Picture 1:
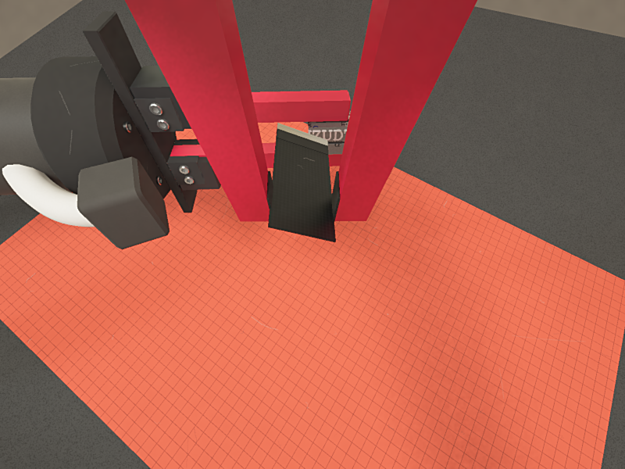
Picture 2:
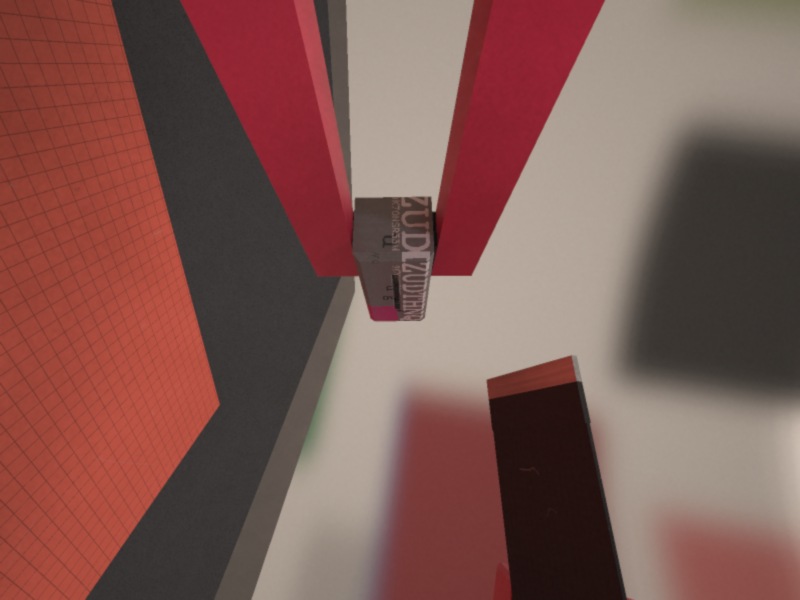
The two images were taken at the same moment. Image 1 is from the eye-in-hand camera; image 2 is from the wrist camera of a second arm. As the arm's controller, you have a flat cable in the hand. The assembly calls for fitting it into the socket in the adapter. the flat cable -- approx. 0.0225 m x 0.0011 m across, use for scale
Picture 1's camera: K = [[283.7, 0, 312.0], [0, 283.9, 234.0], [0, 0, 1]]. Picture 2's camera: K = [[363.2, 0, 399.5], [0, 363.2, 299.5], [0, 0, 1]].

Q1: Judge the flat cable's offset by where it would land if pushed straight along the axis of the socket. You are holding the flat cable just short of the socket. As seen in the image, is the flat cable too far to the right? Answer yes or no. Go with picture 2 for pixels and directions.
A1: Yes
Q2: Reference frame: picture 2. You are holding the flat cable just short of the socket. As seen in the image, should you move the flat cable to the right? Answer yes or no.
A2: No
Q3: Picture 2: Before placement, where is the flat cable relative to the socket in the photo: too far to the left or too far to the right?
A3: It's too far to the right.
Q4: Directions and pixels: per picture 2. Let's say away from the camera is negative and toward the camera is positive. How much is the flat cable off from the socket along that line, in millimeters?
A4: +18.7 mm
